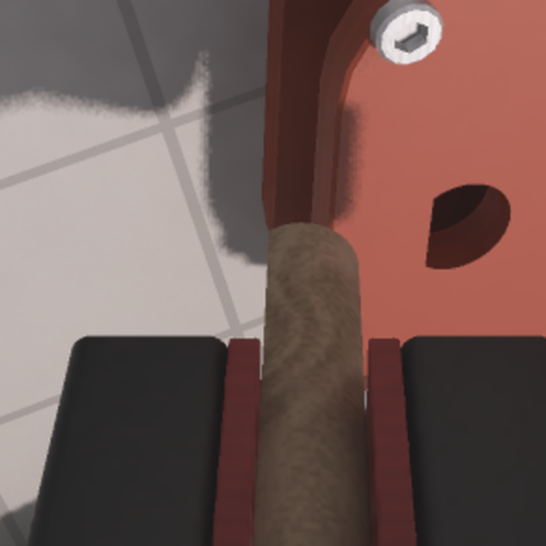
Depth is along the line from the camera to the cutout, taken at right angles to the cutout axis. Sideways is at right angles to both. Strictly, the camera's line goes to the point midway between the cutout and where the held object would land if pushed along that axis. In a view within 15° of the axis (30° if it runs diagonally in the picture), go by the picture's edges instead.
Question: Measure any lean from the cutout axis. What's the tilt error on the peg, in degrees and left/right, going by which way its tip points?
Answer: 14° right
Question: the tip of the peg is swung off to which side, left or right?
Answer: right
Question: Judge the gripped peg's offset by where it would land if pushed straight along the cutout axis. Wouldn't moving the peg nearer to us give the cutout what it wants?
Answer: No
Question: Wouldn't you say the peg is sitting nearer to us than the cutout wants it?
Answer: Yes
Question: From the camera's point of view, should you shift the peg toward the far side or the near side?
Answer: The far side
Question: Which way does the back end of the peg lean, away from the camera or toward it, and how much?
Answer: Toward the camera, 11 degrees.
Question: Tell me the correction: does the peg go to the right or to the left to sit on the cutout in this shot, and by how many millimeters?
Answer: To the right, 15.0 millimeters
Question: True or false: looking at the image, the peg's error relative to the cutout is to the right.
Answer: False
